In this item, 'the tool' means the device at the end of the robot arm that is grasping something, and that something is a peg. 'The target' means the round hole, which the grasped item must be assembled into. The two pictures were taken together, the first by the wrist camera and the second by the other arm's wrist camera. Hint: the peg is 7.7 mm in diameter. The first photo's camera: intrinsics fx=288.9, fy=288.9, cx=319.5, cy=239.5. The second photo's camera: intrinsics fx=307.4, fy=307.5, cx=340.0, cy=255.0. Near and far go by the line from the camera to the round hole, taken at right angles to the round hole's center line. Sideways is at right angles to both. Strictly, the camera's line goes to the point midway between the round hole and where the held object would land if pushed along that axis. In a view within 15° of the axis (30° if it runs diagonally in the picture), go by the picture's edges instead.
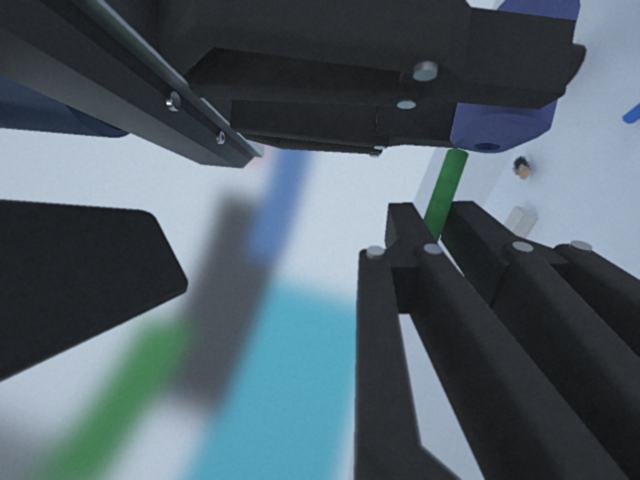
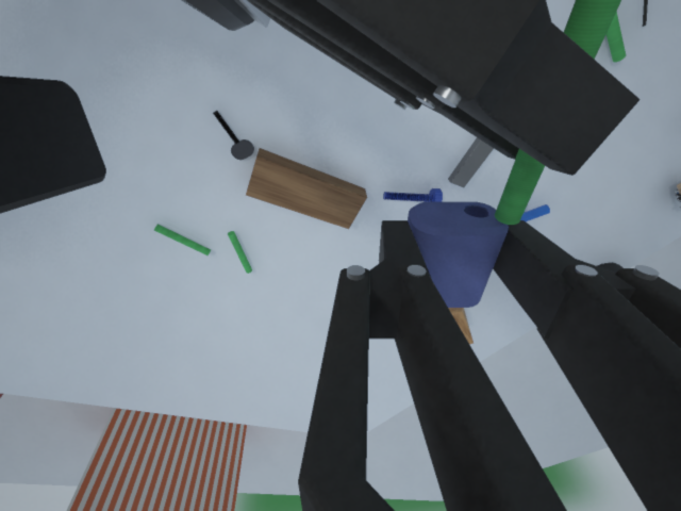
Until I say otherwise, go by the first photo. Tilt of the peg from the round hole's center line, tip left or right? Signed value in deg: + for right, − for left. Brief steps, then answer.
Tip at [457, 153]
30 mm back along its center line: [431, 228]
If it were straight, that would be at [440, 231]
The difference has a component of 9.1 px left
At about 2.83 px/mm, that's 9.1 / 2.83 = 3.2 mm
Its tail end leans asin(3.2 / 30) = 6° that way, so its tip points right
So: +6

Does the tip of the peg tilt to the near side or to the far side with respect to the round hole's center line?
far side

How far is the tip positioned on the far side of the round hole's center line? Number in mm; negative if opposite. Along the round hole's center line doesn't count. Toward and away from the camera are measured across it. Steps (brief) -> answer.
The first photo: tip at [457, 153], round hole at [486, 147]
The second photo: tip at [507, 217], round hole at [476, 211]
Let g be the gap along the axis, d the offset away from the first photo's camera, and s the offset to the right in the first photo
s ≈ -8.9 mm
In the first photo it looks 2.6 mm out along the axis: 0.95 g + 0.3 d + 0.01 s = 2.6
In the second photo it looks 9.3 mm across the axis (right is positive): 0.66 d - 0.75 s = 9.3
Solving: g = 1.6 mm, d = 4.0 mm
So: +4.0

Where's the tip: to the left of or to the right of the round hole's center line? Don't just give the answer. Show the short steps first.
Tip at [457, 153], round hole at [486, 147]
Gap along the axis ≈ 1.6 mm
Pushed straight in, it lands at [458, 148]
Its miss has a component of 27.3 px left
Scale that way ≈ 3.07 px/mm
Offset = 27.3 / 3.07 = 8.9 mm
So: left
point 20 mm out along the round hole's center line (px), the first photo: [473, 203]
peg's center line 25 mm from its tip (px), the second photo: [538, 142]
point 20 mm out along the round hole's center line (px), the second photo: [494, 152]
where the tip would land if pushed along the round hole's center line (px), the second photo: [505, 221]
